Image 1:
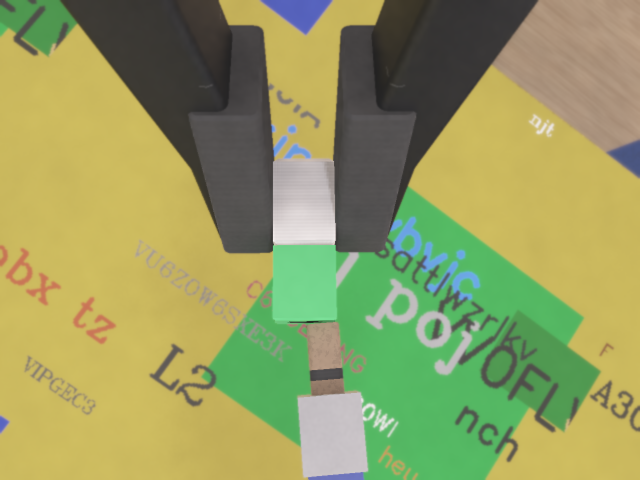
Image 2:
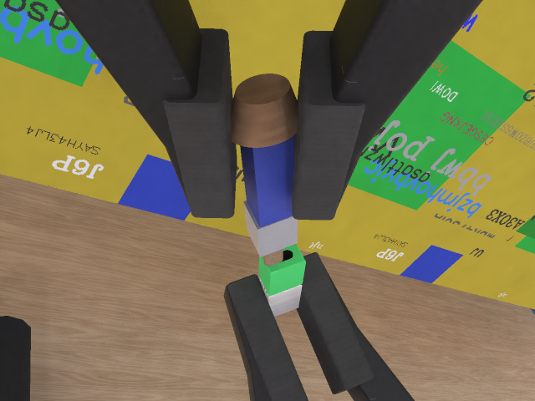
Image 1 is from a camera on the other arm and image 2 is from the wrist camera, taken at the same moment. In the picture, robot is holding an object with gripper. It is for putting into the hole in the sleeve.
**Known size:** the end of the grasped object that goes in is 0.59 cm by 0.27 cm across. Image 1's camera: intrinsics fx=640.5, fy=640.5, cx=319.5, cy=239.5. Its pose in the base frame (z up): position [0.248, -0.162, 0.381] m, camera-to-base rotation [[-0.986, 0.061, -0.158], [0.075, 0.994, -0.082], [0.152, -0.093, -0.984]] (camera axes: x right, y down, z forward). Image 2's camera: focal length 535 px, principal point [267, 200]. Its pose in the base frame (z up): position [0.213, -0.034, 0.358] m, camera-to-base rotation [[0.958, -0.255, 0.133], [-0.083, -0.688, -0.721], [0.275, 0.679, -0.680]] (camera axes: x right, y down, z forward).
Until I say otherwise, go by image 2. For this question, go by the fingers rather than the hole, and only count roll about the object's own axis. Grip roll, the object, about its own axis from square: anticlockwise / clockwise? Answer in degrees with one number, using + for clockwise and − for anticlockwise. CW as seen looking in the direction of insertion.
-23.5
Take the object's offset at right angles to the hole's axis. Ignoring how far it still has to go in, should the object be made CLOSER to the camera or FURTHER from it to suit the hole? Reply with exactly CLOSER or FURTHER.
FURTHER
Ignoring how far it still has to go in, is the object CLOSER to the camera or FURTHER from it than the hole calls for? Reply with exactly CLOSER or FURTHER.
CLOSER
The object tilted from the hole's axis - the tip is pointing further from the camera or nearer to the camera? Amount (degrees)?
0.9 degrees further
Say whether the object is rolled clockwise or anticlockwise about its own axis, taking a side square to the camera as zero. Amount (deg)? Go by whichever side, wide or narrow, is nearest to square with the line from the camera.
20.1 degrees anticlockwise
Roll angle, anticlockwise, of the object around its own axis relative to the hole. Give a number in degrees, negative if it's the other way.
-0.7
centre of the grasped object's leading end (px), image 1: [322, 323]
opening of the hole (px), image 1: [304, 322]
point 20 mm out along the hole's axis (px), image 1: [305, 437]
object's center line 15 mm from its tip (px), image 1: [329, 409]
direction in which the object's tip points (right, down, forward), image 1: [-0.08, -0.98, 0.19]
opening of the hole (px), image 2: [282, 256]
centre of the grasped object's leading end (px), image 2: [273, 260]
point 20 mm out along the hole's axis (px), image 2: [286, 215]
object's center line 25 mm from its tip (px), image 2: [270, 208]
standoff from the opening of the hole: 0.3 mm
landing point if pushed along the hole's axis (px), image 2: [273, 261]
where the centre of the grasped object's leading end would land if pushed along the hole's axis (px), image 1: [322, 321]
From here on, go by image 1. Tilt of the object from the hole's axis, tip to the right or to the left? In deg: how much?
4.0 degrees left
